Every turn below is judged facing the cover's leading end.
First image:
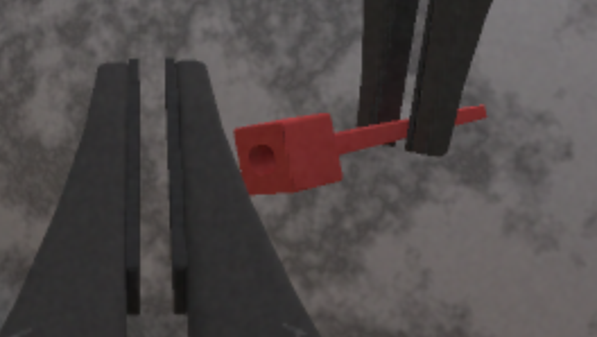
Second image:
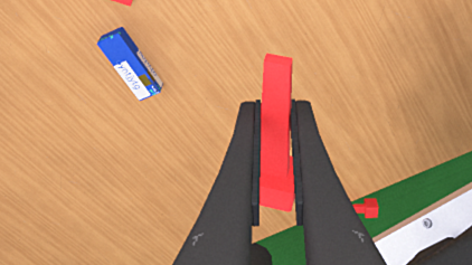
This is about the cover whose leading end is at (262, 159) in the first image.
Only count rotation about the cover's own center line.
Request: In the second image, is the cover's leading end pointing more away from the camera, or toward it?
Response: Away
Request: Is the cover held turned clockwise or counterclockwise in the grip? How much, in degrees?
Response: Counterclockwise, 15°
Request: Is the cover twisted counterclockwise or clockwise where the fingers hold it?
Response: Counterclockwise
